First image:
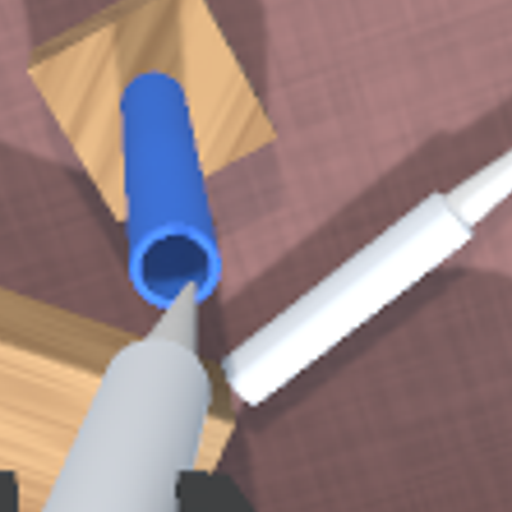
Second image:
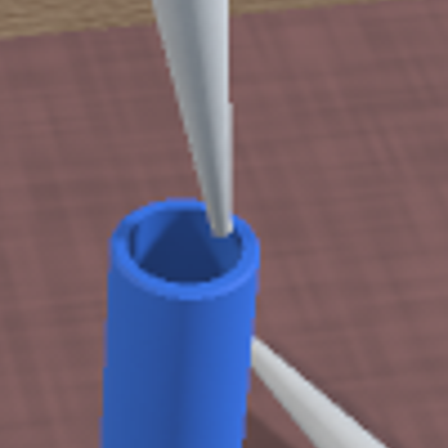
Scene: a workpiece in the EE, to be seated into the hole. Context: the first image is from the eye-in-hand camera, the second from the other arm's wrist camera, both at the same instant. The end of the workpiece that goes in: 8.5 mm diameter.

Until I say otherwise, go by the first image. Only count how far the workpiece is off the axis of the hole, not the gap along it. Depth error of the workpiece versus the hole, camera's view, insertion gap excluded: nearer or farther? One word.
farther
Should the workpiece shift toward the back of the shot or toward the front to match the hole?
Toward the front
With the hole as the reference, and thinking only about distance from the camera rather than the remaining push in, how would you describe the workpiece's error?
Further from the camera than the target
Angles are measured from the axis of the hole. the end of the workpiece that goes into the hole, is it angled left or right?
right
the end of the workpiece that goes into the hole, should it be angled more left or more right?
left
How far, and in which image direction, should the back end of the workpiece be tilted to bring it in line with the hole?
7° to the right
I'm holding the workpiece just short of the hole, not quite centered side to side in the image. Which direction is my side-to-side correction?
Leftward.
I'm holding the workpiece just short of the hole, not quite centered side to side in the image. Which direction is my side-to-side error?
Rightward.
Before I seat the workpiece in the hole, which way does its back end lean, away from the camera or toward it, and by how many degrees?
Toward the camera, by 9 degrees.
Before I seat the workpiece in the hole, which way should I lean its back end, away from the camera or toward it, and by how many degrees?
Away from the camera, by 9 degrees.
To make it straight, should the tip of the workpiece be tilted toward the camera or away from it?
The tip should be tilted 9° toward the camera.
